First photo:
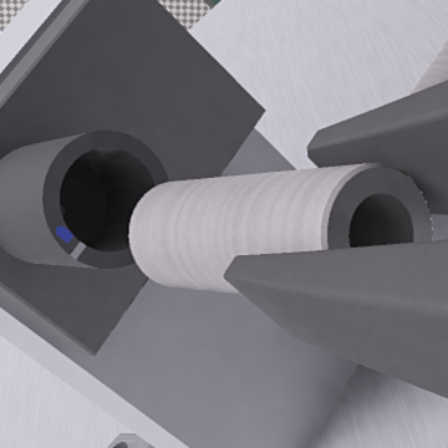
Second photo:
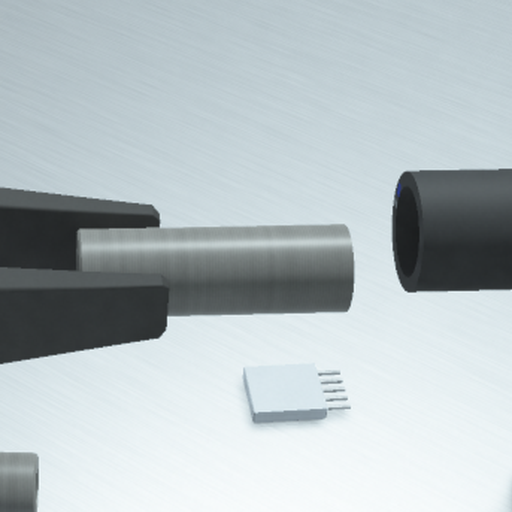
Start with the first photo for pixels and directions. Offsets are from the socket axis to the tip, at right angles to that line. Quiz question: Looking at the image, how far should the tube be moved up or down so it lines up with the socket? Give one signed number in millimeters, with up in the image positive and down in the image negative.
+7 mm

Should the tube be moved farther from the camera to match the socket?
No
